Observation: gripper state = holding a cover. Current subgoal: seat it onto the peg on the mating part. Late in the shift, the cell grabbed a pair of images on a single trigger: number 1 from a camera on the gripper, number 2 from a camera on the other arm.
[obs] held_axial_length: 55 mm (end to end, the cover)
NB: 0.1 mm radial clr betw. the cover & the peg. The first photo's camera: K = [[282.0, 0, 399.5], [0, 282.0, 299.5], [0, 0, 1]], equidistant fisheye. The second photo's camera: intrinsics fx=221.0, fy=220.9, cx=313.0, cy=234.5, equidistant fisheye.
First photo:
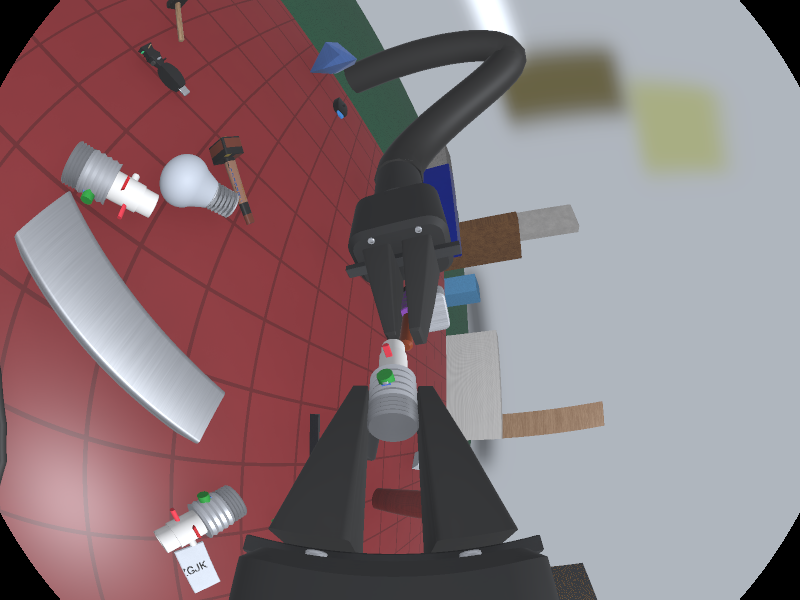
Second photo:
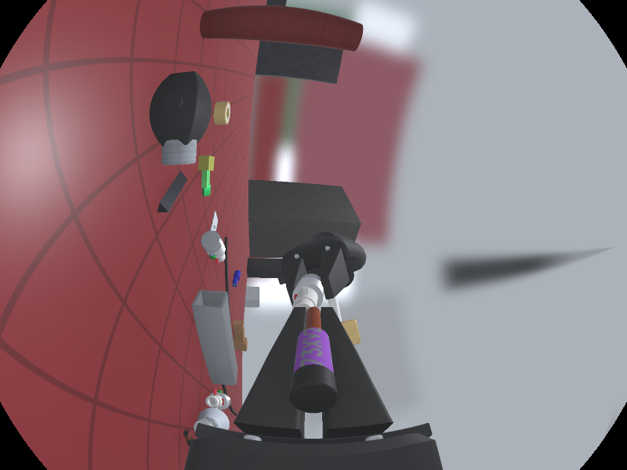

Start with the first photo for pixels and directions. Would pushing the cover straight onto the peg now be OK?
Not yet. Swing the cover's tail end 5° left, pivoting on its leading end. Shift the cover 7 mm right and 1 mm closer to the camera. Then push it straight on.
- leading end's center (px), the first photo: (393, 348)
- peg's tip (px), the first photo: (405, 347)
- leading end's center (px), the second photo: (302, 313)
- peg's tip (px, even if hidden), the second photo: (313, 311)
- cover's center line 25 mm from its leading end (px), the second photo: (307, 298)
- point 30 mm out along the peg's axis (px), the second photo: (313, 295)
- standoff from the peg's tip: 1 mm
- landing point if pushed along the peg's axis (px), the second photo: (302, 313)
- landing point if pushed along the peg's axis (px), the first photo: (393, 347)
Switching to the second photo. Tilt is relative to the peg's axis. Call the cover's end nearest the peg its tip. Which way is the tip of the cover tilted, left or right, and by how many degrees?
Left, 5 degrees
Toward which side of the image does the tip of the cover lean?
Left
